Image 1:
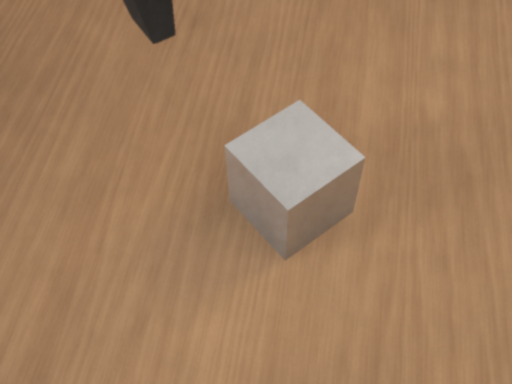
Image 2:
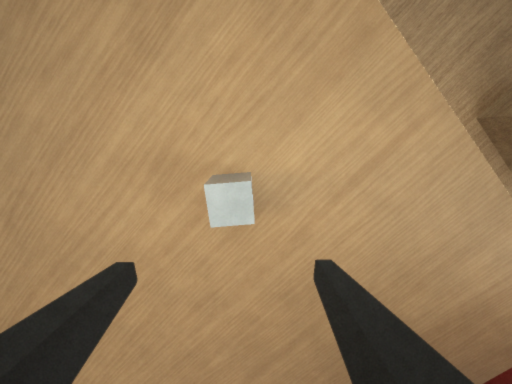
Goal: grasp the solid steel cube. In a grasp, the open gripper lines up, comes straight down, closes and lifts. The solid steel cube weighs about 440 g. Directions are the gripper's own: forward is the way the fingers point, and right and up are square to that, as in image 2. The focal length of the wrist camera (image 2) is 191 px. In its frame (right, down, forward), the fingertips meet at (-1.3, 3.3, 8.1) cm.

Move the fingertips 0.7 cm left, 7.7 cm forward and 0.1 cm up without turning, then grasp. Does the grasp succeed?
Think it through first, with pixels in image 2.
Open fingertips: (181, 203) and (275, 203)
Their height above the table: 4.4 cm
Way in: clear.
Between the pads: nothing. They close 0.6 cm short of it.
Answer: No

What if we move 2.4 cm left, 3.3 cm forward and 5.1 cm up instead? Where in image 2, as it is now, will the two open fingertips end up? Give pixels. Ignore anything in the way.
(107, 141) and (257, 142)

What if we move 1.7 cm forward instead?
(155, 247) and (303, 246)

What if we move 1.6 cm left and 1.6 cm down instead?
(105, 302) and (276, 299)

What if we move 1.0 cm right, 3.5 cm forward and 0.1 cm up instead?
(186, 229) and (311, 228)
